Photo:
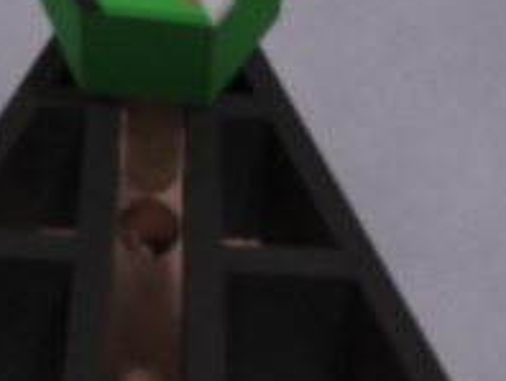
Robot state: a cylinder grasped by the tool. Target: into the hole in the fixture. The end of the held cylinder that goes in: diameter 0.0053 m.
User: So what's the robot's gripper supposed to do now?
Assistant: It's lined up and straight, so push it straight in.

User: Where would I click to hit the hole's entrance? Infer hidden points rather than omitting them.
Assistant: (149, 226)

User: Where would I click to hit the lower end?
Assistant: (151, 171)

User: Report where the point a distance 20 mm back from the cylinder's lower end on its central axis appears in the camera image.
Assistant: (154, 67)

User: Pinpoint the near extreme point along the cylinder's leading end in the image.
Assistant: (150, 190)

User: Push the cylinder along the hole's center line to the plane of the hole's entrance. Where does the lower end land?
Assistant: (149, 226)

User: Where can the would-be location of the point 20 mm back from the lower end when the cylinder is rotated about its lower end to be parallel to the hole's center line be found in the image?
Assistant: (154, 67)
